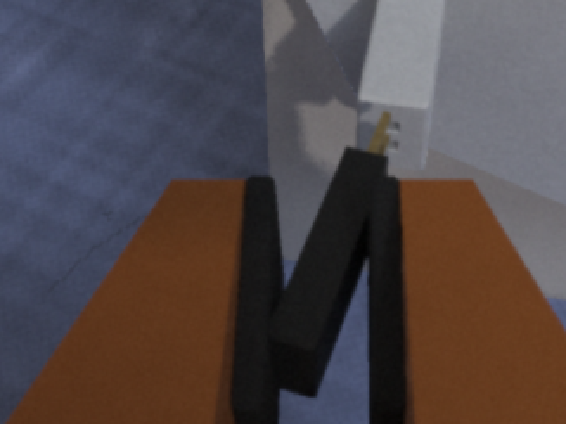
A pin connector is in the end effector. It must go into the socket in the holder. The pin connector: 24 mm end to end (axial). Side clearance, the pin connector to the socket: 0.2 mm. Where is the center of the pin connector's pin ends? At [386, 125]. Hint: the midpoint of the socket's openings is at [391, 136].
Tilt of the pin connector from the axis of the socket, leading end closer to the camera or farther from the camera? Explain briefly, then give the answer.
If it were straight, the pin connector would be seen about 48° from end-on
It's seen about 46° from end-on
Its back end leans 48 - 46 = 2° closer to the camera, so its leading end points farther from the camera
Answer: Farther
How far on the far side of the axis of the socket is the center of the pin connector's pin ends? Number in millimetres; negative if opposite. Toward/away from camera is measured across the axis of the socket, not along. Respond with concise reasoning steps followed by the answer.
Leading end at [386, 125], socket at [391, 136]
Gap along the axis ≈ 4.2 mm
Pushed straight in, it lands at [392, 90]
Its miss has a component of 45.2 px closer to the camera
Scale that way ≈ 7.6 px/mm
Offset = 45.2 / 7.6 = 5.9 mm
Answer: -5.9
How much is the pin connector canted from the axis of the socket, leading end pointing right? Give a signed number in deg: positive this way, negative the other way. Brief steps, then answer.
Leading end at [386, 125]
20 mm back along its center line: [310, 317]
If it were straight, that would be at [350, 333]
The difference has a component of 41.4 px left
At about 13.99 px/mm, that's 41.4 / 13.99 = 3.0 mm
Its back end leans asin(3.0 / 20) = 9° that way, so its leading end points right
Answer: 9
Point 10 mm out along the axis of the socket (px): [376, 225]
